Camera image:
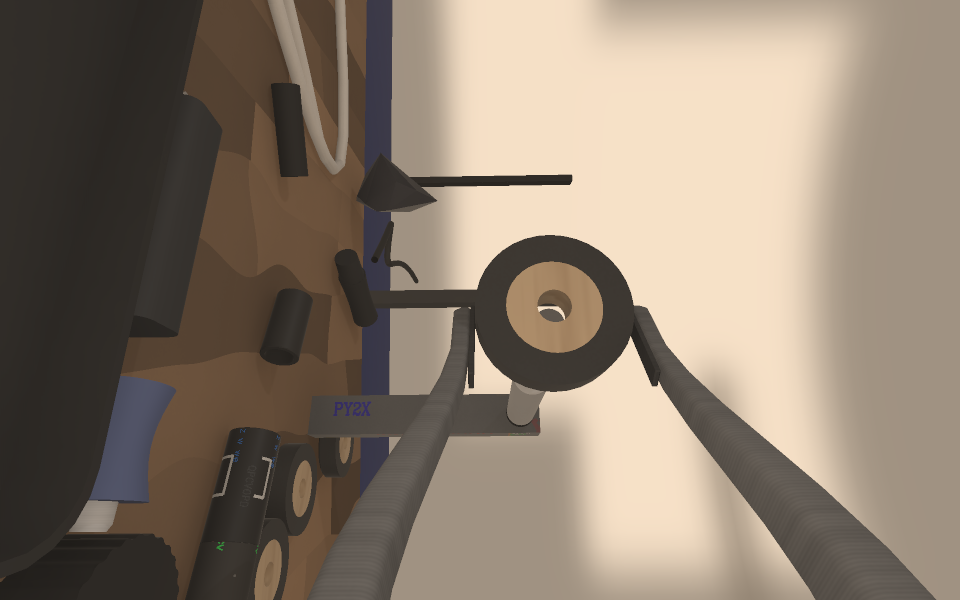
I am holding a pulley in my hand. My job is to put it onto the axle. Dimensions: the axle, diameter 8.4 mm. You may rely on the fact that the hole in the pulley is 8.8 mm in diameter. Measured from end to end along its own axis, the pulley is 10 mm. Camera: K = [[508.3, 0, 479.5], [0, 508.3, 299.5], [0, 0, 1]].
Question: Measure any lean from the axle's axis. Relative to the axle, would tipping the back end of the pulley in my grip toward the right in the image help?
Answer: No
